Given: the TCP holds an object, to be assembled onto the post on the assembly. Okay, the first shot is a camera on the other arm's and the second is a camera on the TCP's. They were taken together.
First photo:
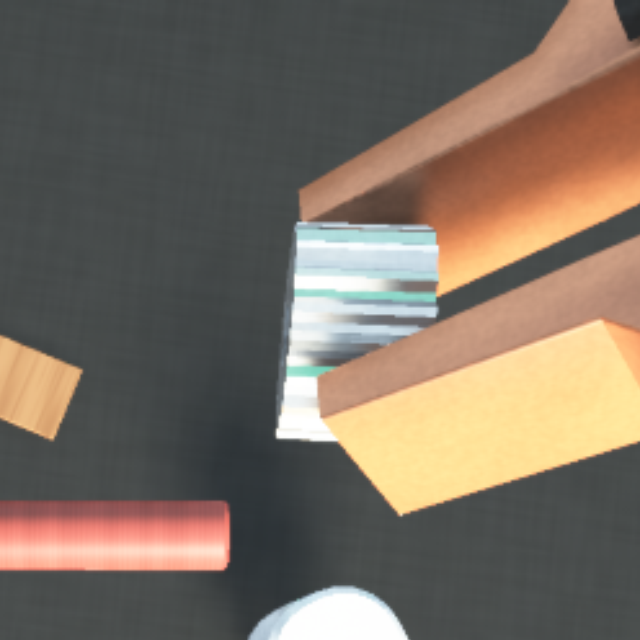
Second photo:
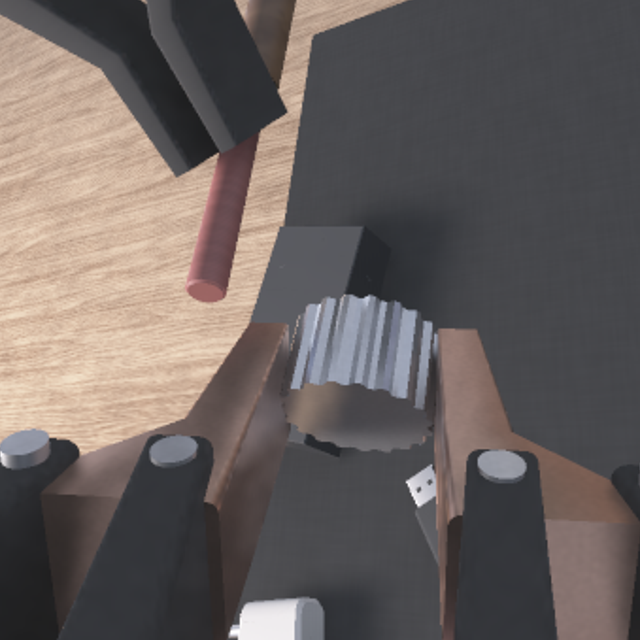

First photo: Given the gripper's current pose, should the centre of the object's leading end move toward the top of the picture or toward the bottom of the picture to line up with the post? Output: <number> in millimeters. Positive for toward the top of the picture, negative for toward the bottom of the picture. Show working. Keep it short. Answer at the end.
Leading end at x=285, y=331, post at x=227, y=535
Gap along the axis ≈ 6.9 mm
Pushed straight on, it lands at x=218, y=332
Its miss has a component of 202.0 px toward the top of the picture
Scale that way ≈ 10.17 px/mm
Offset = 202.0 / 10.17 = 19.9 mm
Answer: -19.9

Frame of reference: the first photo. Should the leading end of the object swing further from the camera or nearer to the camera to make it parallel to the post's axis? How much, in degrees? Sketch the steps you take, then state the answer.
Leading end at x=285, y=331
10 mm back along its center line: x=385, y=336
If it were straight, that would be at x=384, y=330
The difference has a component of 1.2 px nearer to the camera
At about 1.89 px/mm, that's 1.2 / 1.89 = 0.6 mm
Its rear end leans asin(0.6 / 10) = 3° that way, so its leading end points further from the camera
Answer: Nearer, 3°

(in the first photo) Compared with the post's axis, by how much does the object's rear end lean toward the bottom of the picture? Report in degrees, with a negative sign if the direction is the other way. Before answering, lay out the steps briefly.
Leading end at x=285, y=331
10 mm back along its center line: x=385, y=336
If it were straight, that would be at x=384, y=330
The difference has a component of 6.2 px toward the bottom of the picture
At about 9.92 px/mm, that's 6.2 / 9.92 = 0.6 mm
Its rear end leans asin(0.6 / 10) = 3° that way, so its leading end points toward the top of the picture
Answer: 3

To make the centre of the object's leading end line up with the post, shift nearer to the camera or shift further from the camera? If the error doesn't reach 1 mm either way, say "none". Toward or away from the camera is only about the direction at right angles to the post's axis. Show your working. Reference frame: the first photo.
The first photo: leading end at x=285, y=331, post at x=227, y=535
The second photo: leading end at x=368, y=335, post at x=205, y=292
Let g be the gap along the axis, d the offset away from the first photo's camera, and s the offset downward in the first photo
s ≈ -19.9 mm
In the first photo it looks 5.7 mm out along the axis: 1.0 g - 0.07 d - 0.01 s = 5.7
In the second photo it looks 25.0 mm across the axis (right is positive): 0.87 d - 0.5 s = 25.0
Solving: g = 6.7 mm, d = 17.3 mm
Answer: Nearer
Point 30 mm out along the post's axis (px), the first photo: x=556, y=535
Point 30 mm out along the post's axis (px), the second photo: x=161, y=482
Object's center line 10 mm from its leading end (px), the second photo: x=358, y=396
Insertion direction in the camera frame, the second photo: [0.06, -0.77, 0.64]
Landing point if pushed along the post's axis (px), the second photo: x=371, y=296
